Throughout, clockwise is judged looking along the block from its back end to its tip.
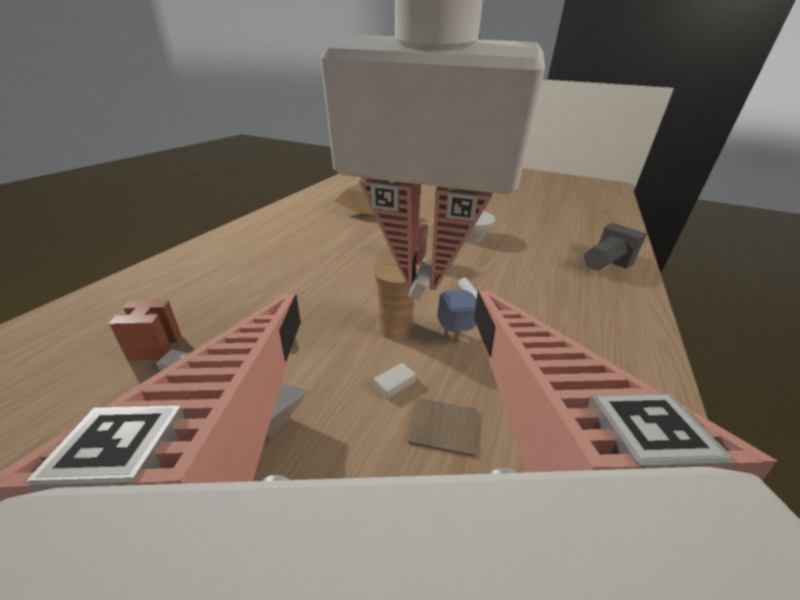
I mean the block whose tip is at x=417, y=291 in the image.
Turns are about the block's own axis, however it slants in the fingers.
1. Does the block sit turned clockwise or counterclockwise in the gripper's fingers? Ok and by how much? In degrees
Counterclockwise, 19 deg
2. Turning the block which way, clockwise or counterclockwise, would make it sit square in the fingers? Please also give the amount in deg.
Clockwise, 19 deg
